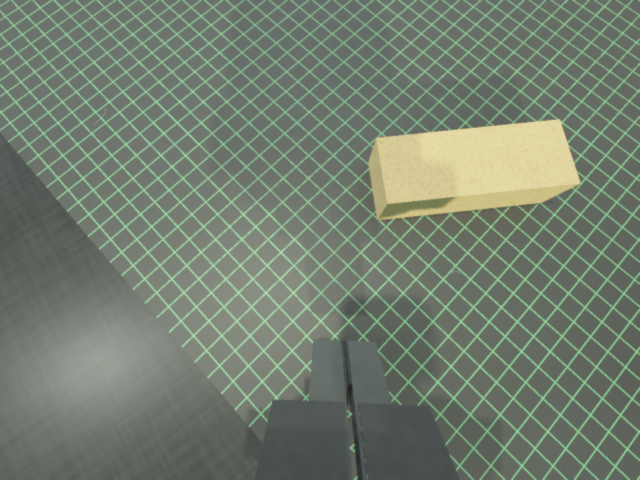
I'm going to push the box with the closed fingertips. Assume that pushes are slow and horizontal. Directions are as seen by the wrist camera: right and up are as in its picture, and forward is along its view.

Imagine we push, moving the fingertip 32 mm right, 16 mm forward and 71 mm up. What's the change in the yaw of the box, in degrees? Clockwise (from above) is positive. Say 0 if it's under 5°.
16

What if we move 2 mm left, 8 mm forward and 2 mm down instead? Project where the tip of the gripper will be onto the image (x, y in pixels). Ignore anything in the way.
(337, 348)
